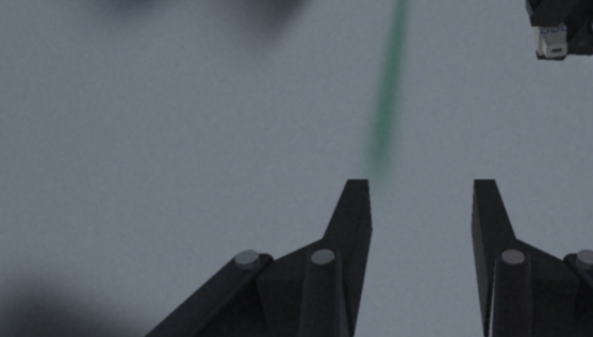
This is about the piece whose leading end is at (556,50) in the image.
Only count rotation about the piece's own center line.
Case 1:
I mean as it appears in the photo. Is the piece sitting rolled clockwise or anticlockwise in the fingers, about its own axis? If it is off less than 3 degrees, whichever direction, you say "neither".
clockwise
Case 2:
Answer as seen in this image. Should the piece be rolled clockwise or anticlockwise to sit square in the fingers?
anticlockwise
